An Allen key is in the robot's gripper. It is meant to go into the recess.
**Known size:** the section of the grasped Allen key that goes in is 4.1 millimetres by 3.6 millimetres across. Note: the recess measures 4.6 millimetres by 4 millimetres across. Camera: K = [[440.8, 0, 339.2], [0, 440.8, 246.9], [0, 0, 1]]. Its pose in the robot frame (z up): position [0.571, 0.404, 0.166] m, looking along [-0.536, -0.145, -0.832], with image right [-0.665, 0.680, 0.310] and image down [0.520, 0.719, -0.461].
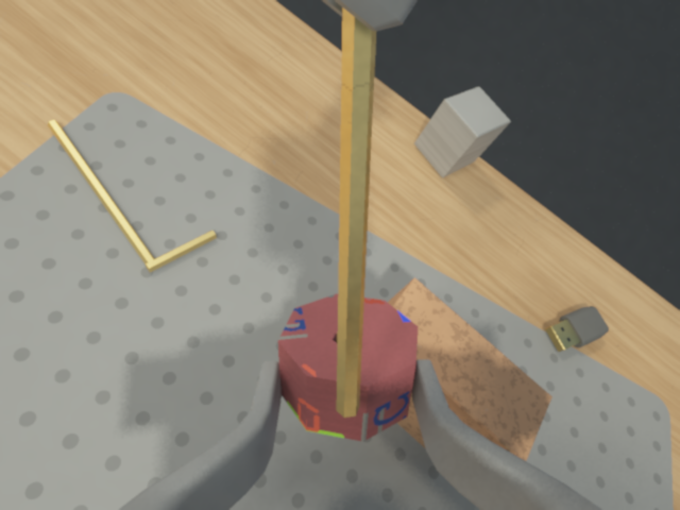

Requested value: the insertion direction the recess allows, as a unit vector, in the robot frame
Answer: [0.23, 0.54, -0.81]

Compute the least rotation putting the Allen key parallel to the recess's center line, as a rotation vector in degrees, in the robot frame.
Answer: [-2, 1, 0]

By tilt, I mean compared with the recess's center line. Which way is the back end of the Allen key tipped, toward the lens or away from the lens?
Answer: Away from the lens

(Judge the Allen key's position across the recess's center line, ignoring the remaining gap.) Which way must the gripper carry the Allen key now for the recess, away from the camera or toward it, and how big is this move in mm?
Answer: Away from the camera, 22.3 mm.

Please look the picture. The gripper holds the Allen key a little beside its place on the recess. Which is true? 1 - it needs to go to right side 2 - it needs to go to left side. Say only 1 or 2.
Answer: 2

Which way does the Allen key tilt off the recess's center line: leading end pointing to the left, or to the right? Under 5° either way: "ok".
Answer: ok
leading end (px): (347, 410)
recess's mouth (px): (342, 338)
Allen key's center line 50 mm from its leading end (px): (356, 118)
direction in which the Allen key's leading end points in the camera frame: [-0.01, 0.90, 0.43]
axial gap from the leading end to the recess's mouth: 2.3 mm
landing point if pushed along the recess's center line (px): (347, 419)
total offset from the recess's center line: 22.4 mm
